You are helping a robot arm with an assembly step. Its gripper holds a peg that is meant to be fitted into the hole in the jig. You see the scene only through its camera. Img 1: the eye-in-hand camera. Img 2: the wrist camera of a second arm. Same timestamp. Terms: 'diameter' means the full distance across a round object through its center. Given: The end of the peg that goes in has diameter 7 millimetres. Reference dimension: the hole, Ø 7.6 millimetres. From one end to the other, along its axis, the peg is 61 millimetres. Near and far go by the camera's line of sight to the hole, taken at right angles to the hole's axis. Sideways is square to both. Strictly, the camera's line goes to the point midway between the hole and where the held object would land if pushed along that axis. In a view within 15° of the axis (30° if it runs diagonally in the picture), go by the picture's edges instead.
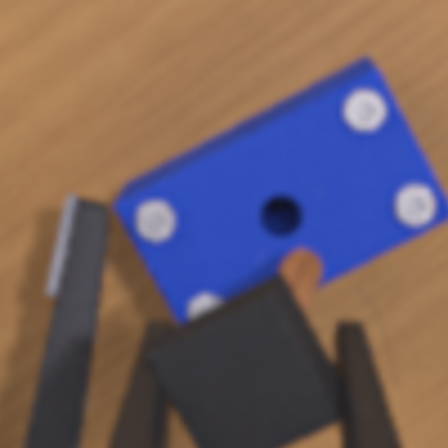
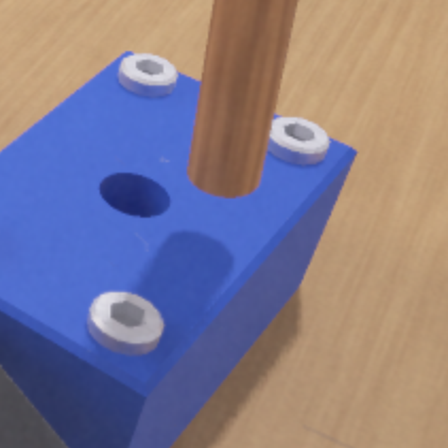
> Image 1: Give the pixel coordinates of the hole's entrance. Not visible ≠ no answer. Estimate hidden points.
(281, 215)

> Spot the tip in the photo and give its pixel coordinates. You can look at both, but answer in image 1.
(302, 269)

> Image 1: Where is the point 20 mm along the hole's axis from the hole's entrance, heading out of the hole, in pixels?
(283, 242)

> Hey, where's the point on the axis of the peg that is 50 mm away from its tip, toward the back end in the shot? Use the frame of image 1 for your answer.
(255, 361)

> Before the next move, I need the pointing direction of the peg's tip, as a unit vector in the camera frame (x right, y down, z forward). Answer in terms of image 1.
[0.16, -0.10, 0.98]

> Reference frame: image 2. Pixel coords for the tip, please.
(223, 174)

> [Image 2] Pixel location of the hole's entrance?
(134, 194)

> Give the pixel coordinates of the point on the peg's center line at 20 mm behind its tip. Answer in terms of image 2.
(253, 11)

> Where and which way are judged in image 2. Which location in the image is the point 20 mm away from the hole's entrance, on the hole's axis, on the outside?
(180, 40)

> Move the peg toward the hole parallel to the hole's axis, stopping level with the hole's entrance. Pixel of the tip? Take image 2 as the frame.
(203, 232)

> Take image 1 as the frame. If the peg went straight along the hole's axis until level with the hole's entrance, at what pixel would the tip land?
(300, 258)

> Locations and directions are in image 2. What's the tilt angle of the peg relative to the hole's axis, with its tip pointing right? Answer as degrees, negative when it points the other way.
+7

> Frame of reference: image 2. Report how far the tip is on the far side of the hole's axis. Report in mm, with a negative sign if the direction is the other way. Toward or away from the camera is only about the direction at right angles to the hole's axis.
-3

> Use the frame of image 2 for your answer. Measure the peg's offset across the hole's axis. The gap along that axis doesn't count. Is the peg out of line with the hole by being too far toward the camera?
Yes

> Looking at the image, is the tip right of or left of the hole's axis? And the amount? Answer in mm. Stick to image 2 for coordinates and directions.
Right, 8 mm

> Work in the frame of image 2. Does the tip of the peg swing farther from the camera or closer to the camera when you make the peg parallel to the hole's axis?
Closer

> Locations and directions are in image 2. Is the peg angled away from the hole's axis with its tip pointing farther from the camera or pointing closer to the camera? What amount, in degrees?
Farther, 6 degrees

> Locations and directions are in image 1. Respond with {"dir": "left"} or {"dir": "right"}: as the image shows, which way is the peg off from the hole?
{"dir": "right"}
